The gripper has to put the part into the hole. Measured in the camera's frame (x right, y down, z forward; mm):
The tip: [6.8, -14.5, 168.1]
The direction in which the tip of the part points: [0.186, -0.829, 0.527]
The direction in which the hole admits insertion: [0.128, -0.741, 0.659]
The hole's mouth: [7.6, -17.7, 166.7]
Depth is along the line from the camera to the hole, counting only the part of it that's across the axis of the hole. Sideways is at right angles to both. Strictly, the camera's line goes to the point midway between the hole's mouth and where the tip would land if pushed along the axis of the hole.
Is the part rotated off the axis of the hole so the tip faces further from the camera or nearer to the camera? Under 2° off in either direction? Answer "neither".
Nearer

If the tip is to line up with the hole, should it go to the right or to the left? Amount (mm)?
Right, 0.4 mm

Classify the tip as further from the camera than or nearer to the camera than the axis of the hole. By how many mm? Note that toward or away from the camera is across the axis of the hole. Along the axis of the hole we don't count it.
Further, 3.2 mm

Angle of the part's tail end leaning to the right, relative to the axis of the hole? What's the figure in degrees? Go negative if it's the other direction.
-2.8
